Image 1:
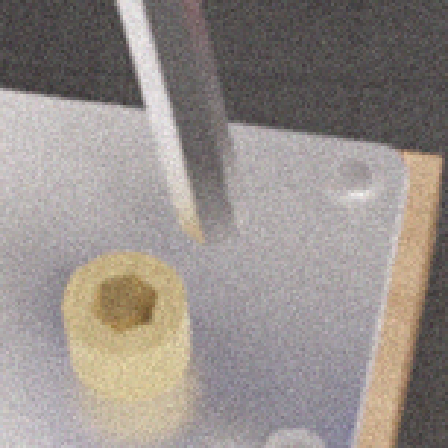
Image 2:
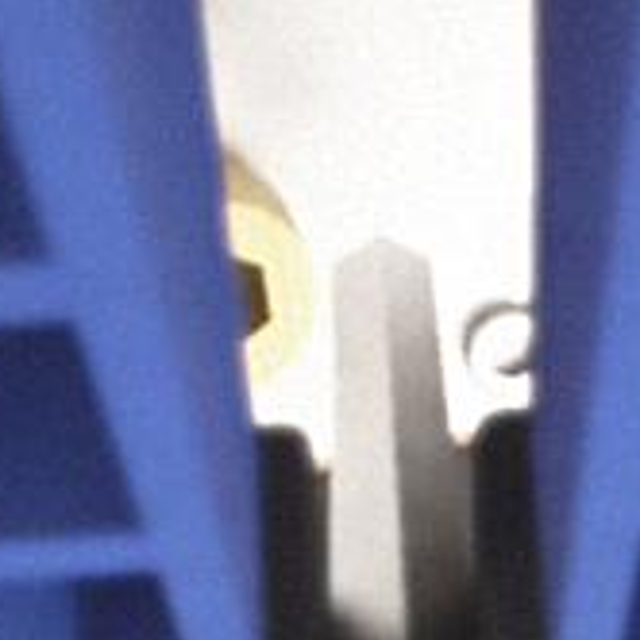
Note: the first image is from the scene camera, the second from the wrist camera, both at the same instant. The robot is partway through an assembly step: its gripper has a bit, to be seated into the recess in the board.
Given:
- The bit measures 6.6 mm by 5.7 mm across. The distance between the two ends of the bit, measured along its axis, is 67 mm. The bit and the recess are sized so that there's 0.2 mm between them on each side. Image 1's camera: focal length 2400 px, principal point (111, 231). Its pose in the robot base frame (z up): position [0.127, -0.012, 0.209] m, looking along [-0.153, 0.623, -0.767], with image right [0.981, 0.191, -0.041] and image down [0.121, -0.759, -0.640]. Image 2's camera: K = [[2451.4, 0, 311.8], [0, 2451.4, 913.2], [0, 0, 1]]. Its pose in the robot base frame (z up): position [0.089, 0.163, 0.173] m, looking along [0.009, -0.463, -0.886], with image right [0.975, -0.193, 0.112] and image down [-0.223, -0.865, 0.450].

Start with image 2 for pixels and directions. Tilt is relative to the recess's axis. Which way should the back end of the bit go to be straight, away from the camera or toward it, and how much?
Away from the camera, 3 degrees.
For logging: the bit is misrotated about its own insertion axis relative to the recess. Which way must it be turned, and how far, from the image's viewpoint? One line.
counterclockwise 4 degrees
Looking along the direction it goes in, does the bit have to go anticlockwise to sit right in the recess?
Yes
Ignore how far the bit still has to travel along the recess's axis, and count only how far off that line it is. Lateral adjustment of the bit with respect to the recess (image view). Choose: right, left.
Left
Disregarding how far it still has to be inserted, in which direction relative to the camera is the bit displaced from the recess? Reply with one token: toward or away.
toward
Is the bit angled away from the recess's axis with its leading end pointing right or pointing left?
right
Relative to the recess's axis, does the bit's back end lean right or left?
left
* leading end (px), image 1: (215, 221)
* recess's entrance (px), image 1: (124, 302)
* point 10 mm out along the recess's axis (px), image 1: (118, 246)
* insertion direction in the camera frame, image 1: [0.07, 0.55, 0.83]
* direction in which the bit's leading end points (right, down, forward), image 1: [0.19, 0.59, 0.78]
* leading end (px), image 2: (383, 287)
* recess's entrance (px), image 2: (219, 302)
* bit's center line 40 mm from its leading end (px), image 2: (402, 598)
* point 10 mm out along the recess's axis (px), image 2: (236, 361)
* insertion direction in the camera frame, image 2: [-0.13, -0.54, 0.83]
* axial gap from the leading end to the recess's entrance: 11.7 mm
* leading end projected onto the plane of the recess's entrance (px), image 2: (353, 222)
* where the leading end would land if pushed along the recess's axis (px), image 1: (219, 288)
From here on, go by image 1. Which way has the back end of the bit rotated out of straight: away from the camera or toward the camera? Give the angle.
Away from the camera, 4°
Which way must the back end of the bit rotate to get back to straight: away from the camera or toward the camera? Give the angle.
Toward the camera, 4°
